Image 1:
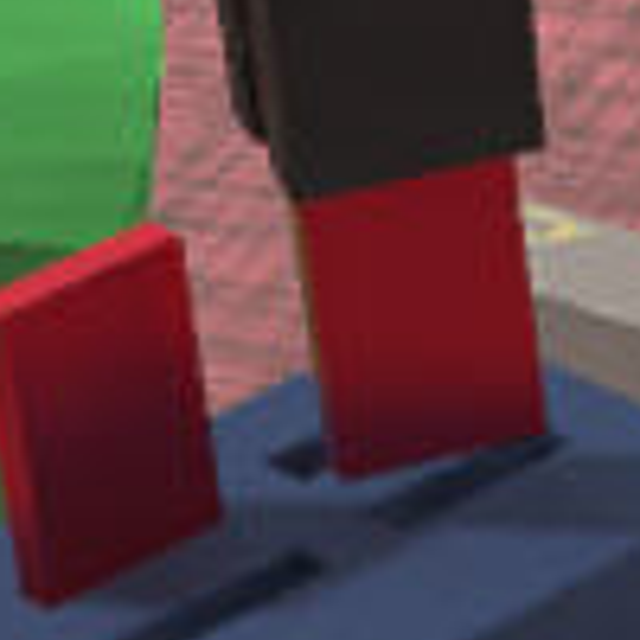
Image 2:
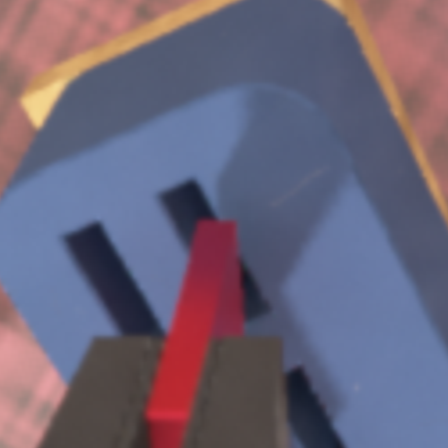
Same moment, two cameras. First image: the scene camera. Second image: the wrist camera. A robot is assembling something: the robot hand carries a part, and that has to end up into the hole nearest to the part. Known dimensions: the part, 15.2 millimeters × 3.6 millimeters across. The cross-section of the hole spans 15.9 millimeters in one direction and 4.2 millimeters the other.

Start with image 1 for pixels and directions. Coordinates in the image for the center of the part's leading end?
x=438, y=448
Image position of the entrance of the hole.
x=470, y=473
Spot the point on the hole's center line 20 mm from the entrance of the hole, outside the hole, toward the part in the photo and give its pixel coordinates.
x=439, y=219
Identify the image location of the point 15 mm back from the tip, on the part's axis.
x=412, y=258
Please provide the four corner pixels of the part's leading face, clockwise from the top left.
x=327, y=463, x=534, y=411, x=550, y=434, x=341, y=486
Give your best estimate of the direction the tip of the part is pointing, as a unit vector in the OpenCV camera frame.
[0.08, 0.83, 0.55]
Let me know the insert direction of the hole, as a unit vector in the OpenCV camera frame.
[0.07, 0.84, 0.54]
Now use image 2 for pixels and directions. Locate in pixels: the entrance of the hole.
x=214, y=256
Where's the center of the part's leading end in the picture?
x=223, y=291
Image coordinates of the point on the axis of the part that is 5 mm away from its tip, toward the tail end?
x=218, y=314
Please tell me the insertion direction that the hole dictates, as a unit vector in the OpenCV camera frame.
[0.00, -0.53, 0.85]
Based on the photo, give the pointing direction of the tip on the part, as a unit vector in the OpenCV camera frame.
[-0.01, -0.54, 0.84]
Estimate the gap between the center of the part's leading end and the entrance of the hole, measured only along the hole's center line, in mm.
3.1 mm
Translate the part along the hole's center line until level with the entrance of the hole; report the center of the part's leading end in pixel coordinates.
x=226, y=277
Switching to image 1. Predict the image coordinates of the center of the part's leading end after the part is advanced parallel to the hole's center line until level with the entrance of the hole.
x=443, y=487
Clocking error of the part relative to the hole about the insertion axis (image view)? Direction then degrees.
CW 24 deg
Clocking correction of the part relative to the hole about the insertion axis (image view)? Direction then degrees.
CCW 24 deg
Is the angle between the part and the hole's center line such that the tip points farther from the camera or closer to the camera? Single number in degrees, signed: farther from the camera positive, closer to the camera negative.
1
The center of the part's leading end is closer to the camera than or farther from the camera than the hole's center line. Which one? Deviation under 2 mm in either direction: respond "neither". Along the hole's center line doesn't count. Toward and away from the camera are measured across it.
neither
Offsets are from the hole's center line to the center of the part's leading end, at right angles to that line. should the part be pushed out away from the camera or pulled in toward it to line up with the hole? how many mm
pushed out away from the camera, 1.6 mm
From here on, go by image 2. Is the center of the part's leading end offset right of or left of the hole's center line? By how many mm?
Right, 1.7 mm
